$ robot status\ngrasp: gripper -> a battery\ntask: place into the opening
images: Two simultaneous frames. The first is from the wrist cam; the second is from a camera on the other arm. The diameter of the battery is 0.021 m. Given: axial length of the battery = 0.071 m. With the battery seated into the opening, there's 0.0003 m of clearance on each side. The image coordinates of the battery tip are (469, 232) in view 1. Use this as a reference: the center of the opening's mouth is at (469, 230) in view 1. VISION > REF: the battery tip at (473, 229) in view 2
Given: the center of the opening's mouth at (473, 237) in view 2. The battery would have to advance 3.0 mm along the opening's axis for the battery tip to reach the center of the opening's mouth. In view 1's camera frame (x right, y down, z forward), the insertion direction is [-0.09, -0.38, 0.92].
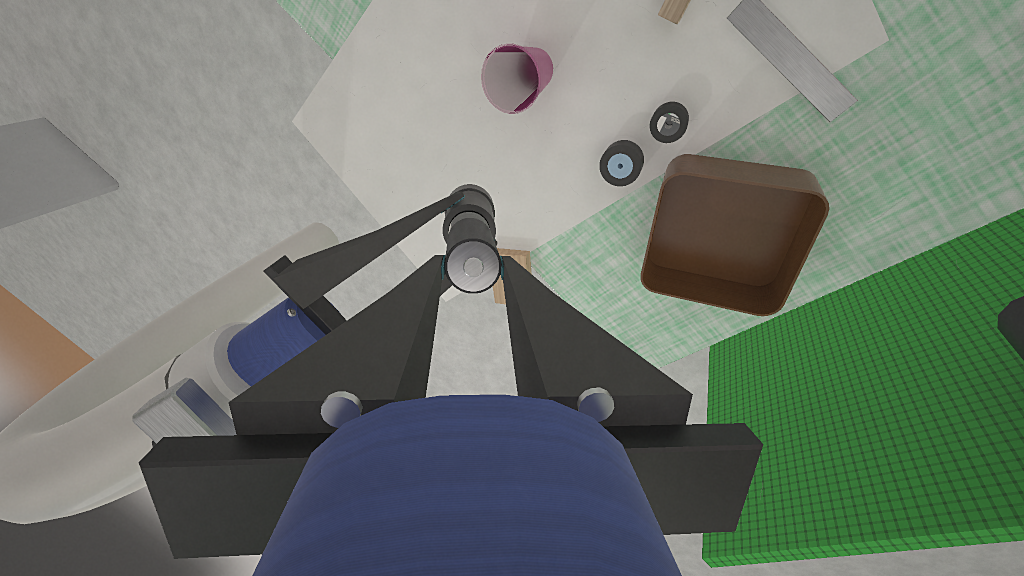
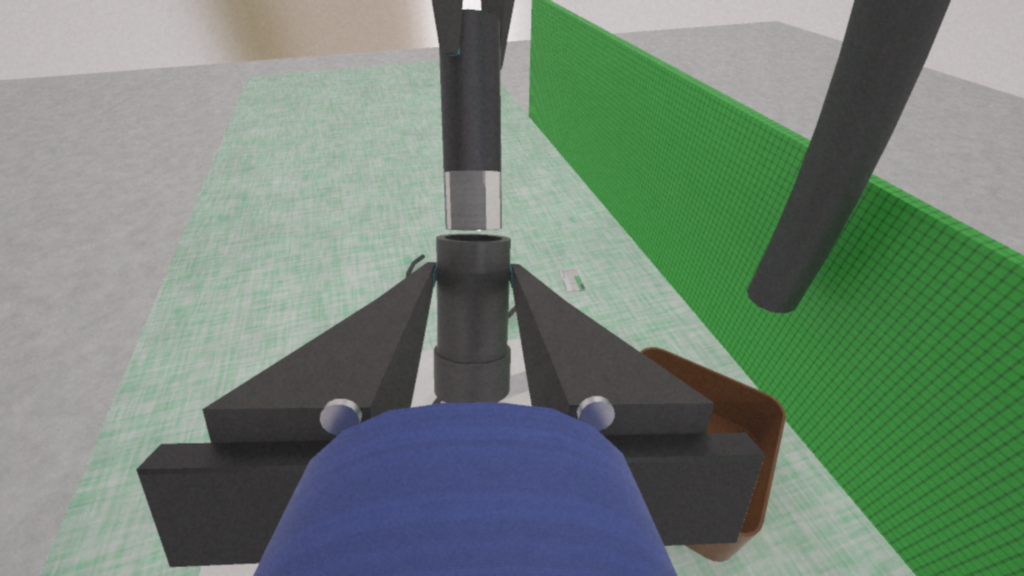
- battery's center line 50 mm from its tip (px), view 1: (471, 254)
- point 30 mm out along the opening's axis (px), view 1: (468, 246)
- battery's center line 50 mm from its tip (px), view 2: (470, 84)
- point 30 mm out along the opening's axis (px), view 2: (474, 153)
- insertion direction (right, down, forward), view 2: [-0.03, 0.97, 0.25]
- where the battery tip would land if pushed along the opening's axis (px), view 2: (473, 237)
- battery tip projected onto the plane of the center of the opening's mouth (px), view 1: (469, 230)
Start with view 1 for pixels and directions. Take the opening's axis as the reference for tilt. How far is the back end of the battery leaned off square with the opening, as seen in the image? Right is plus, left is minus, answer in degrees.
2°
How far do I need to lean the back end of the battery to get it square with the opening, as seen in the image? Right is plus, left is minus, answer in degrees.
-2°
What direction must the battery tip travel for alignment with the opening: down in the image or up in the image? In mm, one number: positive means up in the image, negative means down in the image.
0.0
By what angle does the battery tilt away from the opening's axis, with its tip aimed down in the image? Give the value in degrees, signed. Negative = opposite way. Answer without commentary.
4
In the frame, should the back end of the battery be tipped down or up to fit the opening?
down
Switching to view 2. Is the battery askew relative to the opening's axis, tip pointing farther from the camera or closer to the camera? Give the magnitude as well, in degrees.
closer, 4 degrees
